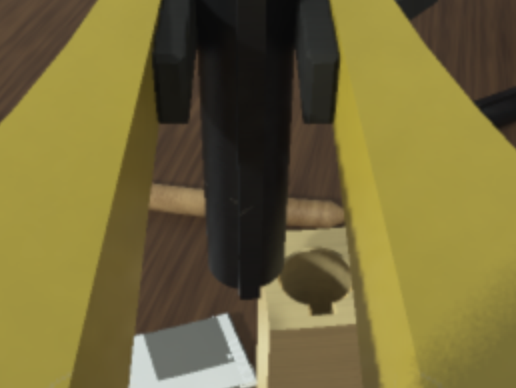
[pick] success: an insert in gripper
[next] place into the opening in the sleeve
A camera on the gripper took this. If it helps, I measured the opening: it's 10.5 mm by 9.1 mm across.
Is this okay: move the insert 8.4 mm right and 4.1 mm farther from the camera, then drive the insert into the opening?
Yes. It's already straight, so go ahead.
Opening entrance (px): (316, 275)
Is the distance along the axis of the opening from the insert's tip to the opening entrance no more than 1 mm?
No
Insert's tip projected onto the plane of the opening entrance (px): (246, 298)
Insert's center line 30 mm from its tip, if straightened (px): (246, 44)
